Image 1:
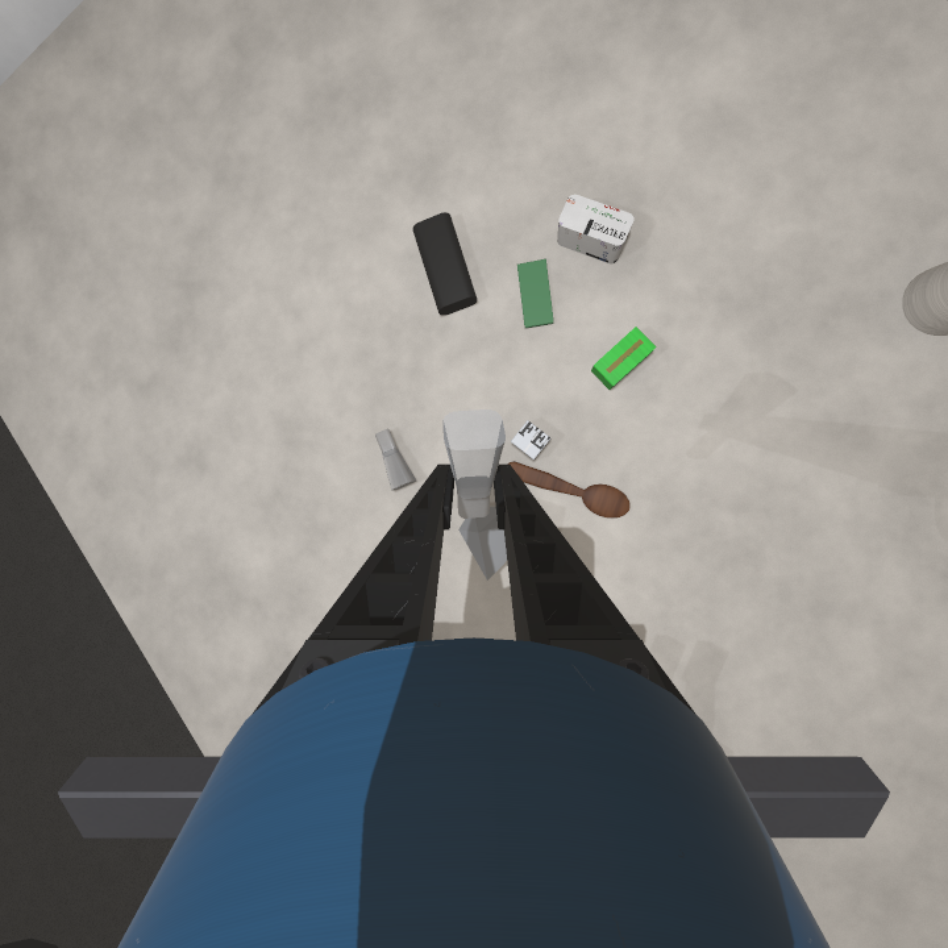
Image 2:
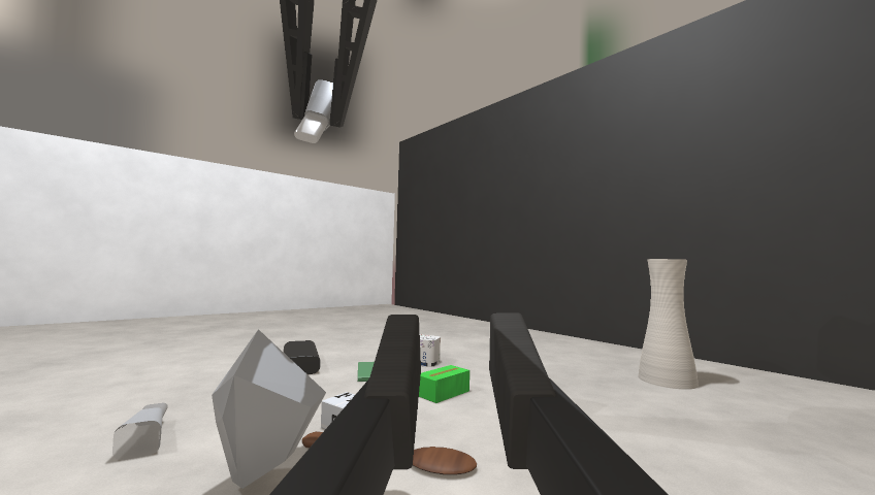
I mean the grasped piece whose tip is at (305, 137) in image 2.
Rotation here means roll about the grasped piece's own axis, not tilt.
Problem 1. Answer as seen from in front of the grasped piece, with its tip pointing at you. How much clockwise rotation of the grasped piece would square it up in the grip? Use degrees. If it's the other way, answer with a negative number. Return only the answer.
-5.2

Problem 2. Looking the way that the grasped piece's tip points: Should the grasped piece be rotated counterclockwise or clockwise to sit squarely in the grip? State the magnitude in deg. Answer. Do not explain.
5.2 degrees clockwise
